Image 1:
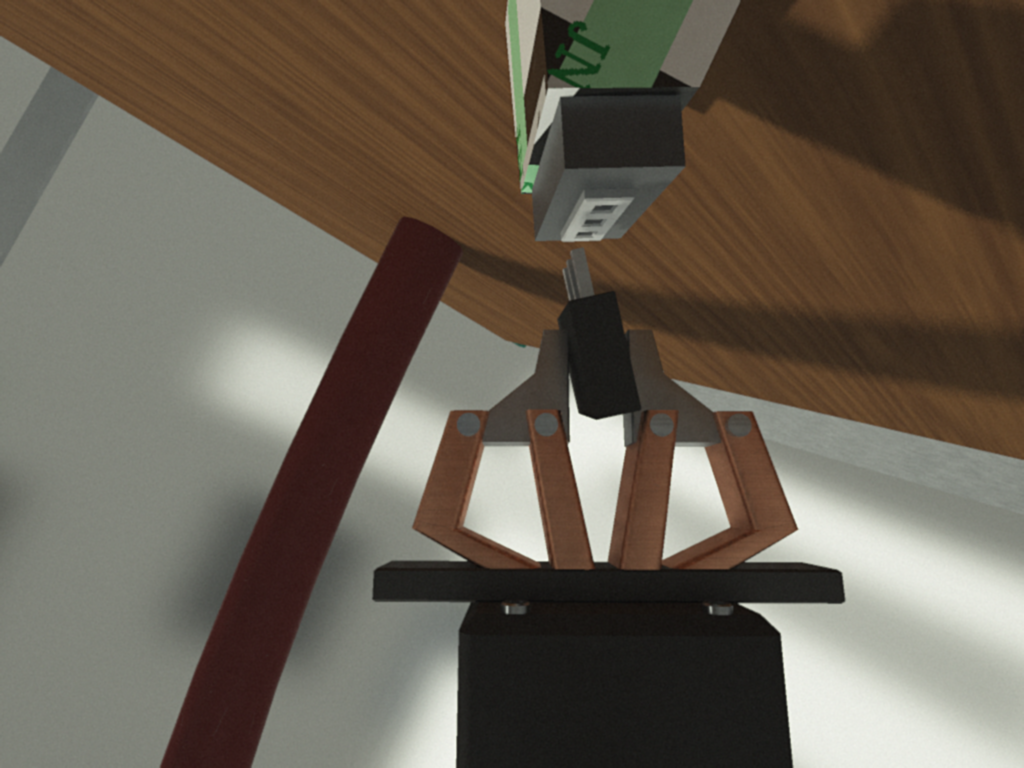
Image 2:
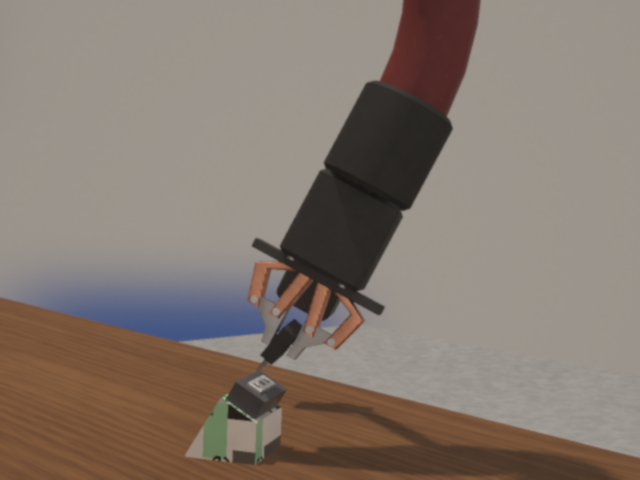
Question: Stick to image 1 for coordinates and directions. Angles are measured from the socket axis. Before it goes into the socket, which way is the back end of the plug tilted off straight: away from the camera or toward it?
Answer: The back end is tilted 3° away from the camera.
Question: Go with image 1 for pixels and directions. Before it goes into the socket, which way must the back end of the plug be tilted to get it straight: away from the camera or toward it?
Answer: The back end must be tilted 3° toward the camera.
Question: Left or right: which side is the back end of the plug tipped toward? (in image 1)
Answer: Right
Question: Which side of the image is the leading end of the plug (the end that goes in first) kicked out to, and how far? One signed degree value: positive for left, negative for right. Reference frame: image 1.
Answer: 9°
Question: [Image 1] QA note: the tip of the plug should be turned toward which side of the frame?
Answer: Right
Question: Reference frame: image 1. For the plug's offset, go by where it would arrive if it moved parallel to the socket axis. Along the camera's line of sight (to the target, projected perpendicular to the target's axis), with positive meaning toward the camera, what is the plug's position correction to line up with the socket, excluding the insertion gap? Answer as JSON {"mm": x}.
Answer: {"mm": -1}
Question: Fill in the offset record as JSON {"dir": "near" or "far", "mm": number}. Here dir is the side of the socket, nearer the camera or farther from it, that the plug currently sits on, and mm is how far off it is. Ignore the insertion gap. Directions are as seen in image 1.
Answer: {"dir": "near", "mm": 1}
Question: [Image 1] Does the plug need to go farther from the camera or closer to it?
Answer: Farther from the camera, by 1 mm.
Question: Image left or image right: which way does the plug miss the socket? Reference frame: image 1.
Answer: Image left
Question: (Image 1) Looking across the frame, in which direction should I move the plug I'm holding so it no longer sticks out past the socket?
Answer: To the right.
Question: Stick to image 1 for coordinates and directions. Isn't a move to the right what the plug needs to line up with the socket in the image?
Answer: Yes
